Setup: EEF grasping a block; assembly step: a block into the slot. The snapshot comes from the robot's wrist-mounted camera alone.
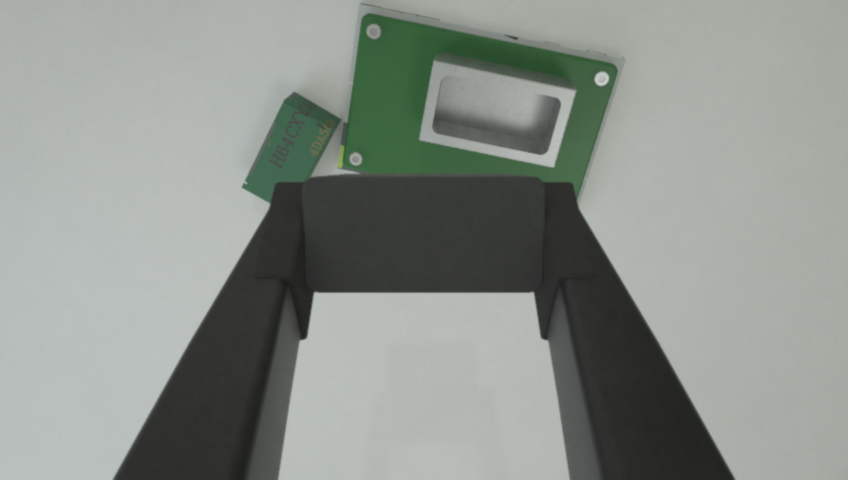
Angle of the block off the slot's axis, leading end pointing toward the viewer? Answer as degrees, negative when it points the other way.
-20
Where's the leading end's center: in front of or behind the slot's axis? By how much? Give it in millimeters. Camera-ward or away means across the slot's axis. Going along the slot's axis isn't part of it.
2.9 mm behind
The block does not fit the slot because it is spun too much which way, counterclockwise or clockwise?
counterclockwise
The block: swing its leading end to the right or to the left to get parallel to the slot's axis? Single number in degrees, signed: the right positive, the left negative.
4
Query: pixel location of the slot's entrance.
(495, 116)
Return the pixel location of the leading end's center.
(424, 216)
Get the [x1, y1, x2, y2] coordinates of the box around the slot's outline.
[430, 73, 563, 156]
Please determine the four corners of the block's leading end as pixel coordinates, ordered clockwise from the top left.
(335, 173), (512, 173), (511, 258), (336, 258)
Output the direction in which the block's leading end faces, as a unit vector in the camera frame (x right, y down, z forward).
[0.00, -0.12, 0.99]
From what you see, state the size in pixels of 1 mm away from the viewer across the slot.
2.8
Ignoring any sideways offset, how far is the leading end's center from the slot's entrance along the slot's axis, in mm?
Can't tell exactly when looking along the axis: about 68 to 92 mm. A side view would help.
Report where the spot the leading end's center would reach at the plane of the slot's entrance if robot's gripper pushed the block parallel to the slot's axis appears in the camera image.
(445, 120)
